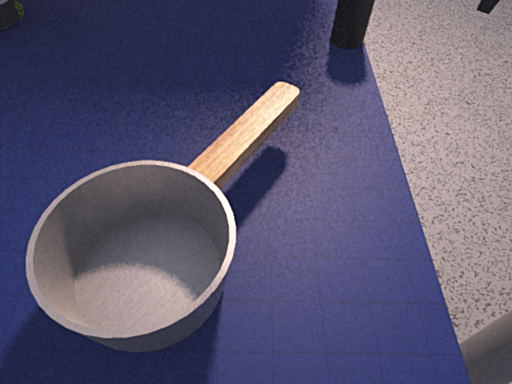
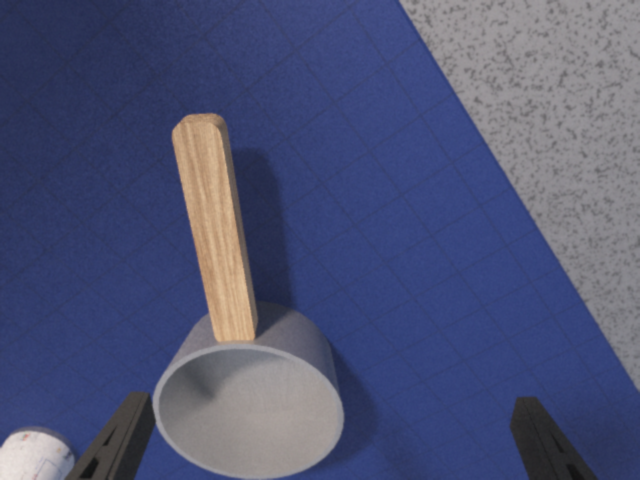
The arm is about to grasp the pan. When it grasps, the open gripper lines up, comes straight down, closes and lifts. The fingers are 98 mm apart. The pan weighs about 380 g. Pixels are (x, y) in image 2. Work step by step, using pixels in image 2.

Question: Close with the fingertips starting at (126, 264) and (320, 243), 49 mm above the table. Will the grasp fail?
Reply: Way in: clear.
Between the pads: nothing. They close 4 mm short of it.
Answer: Yes
